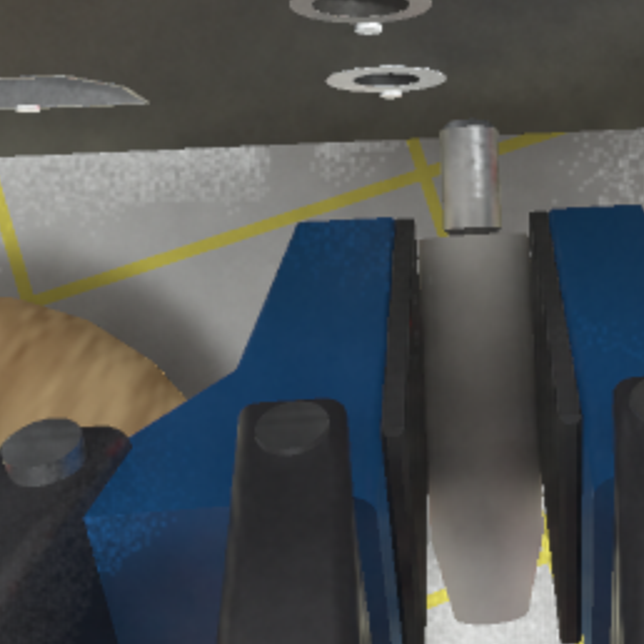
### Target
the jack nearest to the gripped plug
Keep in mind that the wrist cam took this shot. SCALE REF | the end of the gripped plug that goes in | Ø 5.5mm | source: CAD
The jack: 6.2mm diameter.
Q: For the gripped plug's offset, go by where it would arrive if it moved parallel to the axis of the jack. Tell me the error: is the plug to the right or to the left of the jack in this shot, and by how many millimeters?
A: To the right, 7.4 millimeters
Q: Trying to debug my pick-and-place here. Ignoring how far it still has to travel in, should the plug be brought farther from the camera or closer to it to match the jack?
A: Closer
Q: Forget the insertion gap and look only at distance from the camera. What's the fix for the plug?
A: Move it toward the camera.
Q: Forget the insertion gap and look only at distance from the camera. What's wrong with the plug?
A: Too far from the camera.
